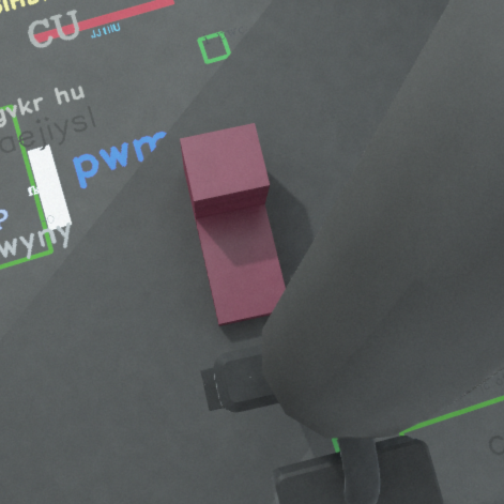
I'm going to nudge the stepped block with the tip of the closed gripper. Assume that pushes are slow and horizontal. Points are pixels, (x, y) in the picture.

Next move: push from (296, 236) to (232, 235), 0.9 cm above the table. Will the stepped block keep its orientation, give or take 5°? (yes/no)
no
